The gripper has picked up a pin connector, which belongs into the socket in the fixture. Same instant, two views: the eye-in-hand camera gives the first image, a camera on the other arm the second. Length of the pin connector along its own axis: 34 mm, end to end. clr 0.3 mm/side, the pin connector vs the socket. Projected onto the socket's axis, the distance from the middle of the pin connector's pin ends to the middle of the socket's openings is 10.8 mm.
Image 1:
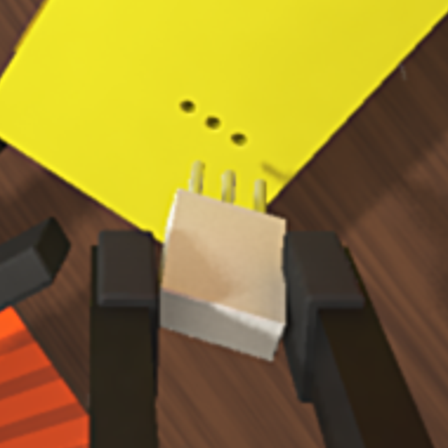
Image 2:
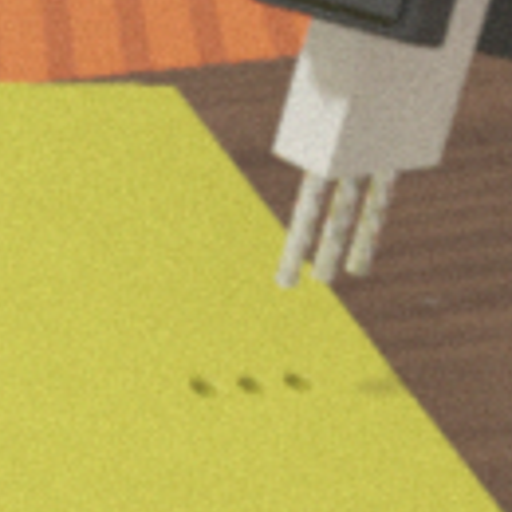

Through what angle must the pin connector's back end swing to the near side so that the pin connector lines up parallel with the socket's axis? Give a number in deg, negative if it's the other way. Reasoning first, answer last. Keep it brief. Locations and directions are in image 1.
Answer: If it were straight, the pin connector would be seen about 42° from end-on
It's seen about 33° from end-on
Its back end leans 42 - 33 = 9° to the near side, so its leading end points to the far side
Answer: -9
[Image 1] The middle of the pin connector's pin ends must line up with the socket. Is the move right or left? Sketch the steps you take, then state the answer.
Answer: Leading end at (229, 175), socket at (213, 124)
Gap along the axis ≈ 10.8 mm
Pushed straight in, it lands at (242, 132)
Its miss has a component of 29.9 px right
Scale that way ≈ 6.02 px/mm
Offset = 29.9 / 6.02 = 5.0 mm
Answer: left
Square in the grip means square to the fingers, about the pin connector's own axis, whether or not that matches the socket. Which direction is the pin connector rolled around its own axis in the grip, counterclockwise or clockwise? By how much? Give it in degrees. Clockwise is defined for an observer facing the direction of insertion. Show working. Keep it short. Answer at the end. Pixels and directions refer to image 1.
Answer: Across its leading end, its midline runs from (193, 164) to (266, 185)
Square in the fingers, that would run from (192, 171) to (267, 179)
So it's rolled about 12° clockwise
Answer: clockwise, 12 degrees
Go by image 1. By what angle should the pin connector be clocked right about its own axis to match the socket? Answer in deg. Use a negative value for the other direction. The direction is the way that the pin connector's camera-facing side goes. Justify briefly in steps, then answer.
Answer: Across its leading end, its midline runs from (193, 164) to (266, 185)
Matched to the socket, that would run from (197, 155) to (261, 194)
So it's rolled about 17° left
Answer: 17
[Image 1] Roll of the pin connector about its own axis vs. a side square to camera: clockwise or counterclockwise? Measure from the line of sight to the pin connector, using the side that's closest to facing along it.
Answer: clockwise
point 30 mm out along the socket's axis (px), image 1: (169, 253)
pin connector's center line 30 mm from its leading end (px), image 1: (218, 305)
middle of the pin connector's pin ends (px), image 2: (322, 276)
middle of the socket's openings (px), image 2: (253, 383)
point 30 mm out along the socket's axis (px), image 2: (358, 110)
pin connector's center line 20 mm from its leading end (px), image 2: (382, 72)
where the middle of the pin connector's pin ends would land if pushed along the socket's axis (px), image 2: (286, 368)
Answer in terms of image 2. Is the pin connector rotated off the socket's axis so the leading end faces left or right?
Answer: right
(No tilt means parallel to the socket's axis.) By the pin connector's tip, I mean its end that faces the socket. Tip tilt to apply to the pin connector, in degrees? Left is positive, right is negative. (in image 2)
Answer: +5°
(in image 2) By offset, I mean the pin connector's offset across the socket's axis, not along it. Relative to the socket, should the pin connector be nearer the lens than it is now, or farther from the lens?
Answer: Nearer
